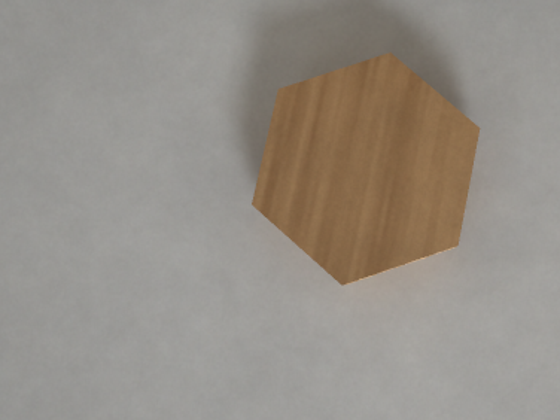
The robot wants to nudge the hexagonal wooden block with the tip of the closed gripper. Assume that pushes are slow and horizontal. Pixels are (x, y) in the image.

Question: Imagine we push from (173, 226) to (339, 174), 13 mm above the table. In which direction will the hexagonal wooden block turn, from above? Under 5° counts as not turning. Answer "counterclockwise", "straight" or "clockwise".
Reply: straight
